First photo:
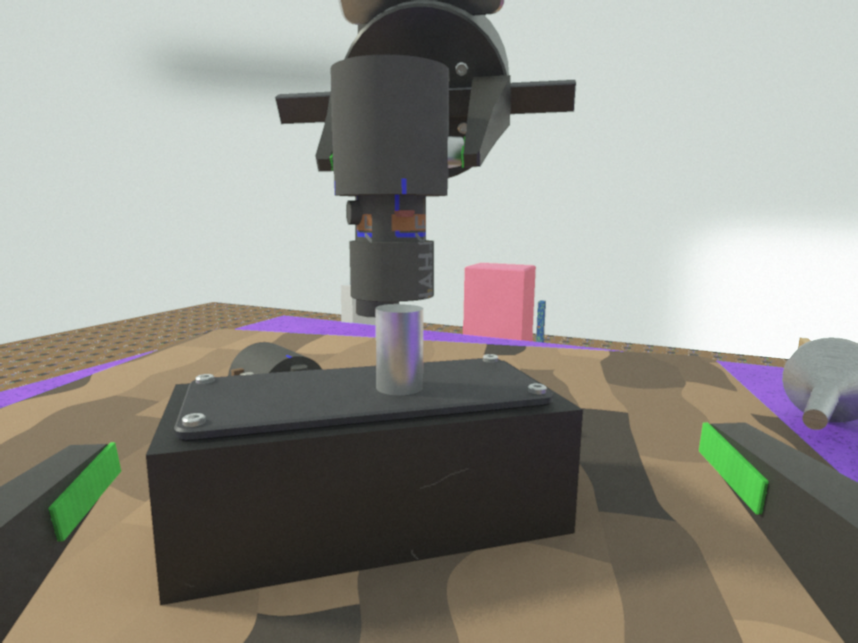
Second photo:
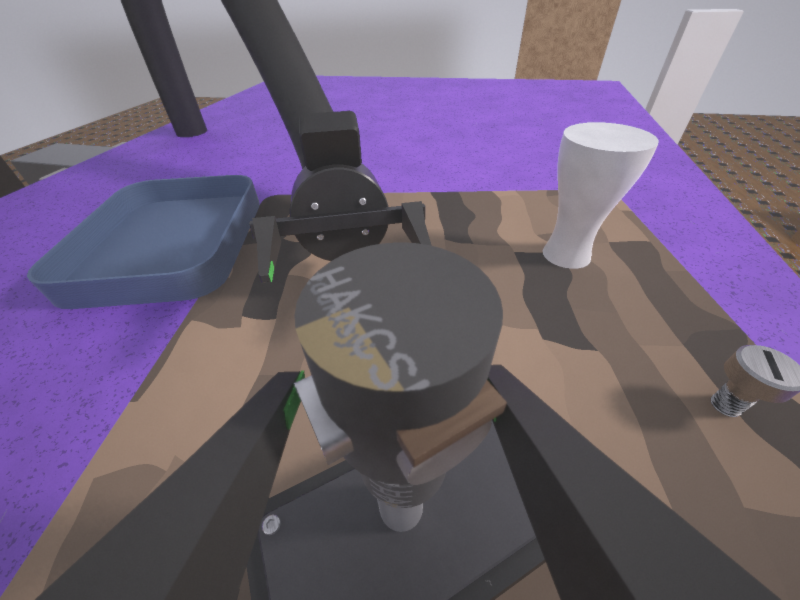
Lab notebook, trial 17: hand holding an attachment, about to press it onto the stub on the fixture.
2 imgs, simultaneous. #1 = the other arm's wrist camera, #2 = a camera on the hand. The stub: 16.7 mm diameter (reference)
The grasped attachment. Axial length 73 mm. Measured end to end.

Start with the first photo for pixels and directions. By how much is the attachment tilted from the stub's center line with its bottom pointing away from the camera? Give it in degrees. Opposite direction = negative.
-1
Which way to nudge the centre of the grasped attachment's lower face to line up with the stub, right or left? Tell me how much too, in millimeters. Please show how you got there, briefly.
Bottom at [392, 296], stub at [399, 308]
Gap along the axis ≈ 4.9 mm
Pushed straight on, it lands at [392, 310]
Its miss has a component of 7.1 px left
Scale that way ≈ 2.88 px/mm
Offset = 7.1 / 2.88 = 2.5 mm
=> Right, 2.5 mm
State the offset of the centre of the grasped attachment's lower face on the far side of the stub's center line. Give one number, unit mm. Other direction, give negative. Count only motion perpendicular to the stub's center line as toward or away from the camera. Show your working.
The first photo: bottom at [392, 296], stub at [399, 308]
The second photo: bottom at [403, 459], stub at [398, 478]
Let g be the gap along the axis, d the offset away from the first photo's camera, and s the offset to the right in the first photo
s ≈ -2.5 mm
In the first photo it looks 4.2 mm out along the axis: 0.98 g + 0.18 d = 4.2
In the second photo it looks 5.3 mm out along the axis: 0.34 g - 0.93 d - 0.13 s = 5.3
Solving: g = 4.9 mm, d = -3.5 mm
=> -3.5
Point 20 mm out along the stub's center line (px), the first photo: [399, 251]
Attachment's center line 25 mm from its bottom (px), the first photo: [391, 222]
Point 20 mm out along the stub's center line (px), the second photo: [396, 451]
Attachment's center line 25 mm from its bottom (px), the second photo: [402, 423]
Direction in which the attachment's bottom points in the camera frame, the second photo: [0.02, 0.72, 0.69]
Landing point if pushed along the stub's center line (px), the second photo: [403, 465]
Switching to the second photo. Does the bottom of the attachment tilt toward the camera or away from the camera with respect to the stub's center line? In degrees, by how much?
Away, 1 deg
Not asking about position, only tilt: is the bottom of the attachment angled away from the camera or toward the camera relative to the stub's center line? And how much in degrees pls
Away, 1 deg
